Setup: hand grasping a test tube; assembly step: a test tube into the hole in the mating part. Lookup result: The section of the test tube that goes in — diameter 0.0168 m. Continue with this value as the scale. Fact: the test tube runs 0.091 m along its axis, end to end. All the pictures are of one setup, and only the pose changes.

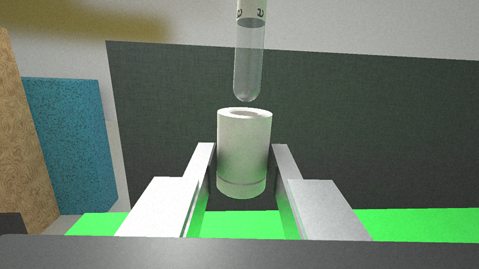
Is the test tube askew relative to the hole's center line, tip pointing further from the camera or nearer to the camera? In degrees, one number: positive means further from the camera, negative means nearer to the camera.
-7
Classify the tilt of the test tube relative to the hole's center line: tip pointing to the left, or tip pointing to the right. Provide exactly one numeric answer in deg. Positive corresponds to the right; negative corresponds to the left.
0

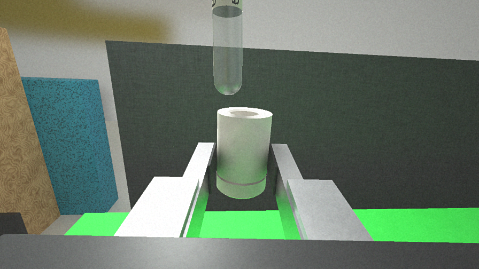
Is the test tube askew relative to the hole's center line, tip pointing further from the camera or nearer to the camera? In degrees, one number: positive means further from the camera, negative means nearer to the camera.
-6
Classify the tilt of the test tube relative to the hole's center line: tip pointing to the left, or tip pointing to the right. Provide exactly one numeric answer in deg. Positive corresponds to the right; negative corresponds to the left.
+3

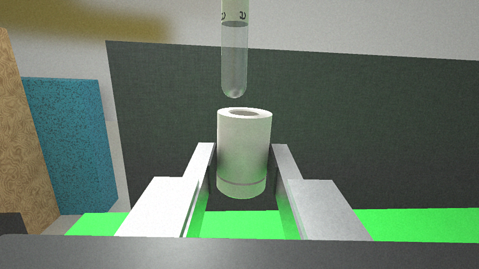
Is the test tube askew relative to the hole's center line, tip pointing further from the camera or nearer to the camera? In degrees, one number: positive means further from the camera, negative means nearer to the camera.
-1
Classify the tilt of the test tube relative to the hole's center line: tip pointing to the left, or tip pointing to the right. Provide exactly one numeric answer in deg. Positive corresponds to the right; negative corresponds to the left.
+1

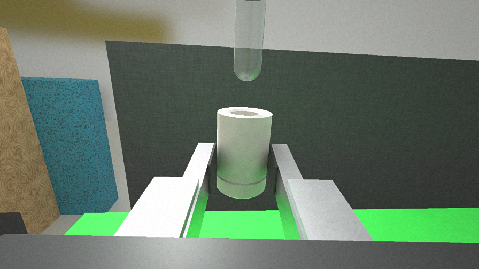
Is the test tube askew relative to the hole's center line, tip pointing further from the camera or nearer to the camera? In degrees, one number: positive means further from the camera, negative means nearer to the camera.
0
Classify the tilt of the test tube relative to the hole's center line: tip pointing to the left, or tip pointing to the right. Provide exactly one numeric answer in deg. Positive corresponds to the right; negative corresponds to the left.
0

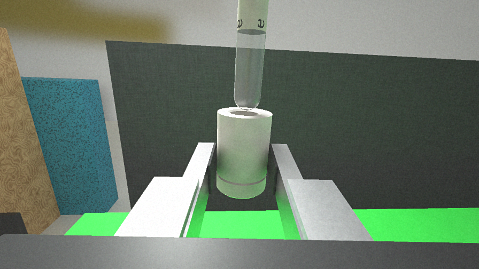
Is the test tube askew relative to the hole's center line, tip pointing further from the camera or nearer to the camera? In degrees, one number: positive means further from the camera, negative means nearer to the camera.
0
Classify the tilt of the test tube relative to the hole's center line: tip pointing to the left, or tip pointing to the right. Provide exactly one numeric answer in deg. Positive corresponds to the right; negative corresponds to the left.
0
